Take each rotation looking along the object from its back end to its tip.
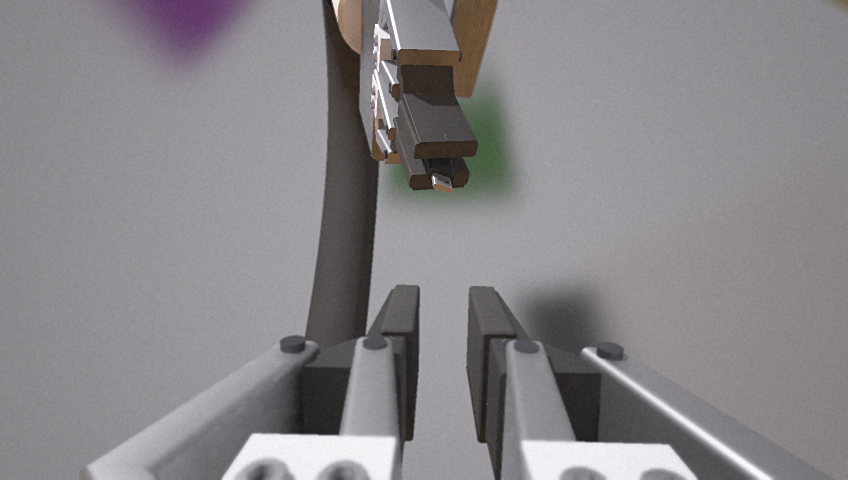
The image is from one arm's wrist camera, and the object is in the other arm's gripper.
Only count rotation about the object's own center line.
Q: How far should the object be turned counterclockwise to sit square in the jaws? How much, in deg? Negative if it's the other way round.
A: -18
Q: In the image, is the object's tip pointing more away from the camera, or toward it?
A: toward
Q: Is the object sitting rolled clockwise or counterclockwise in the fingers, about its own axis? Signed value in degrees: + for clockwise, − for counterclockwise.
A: -18
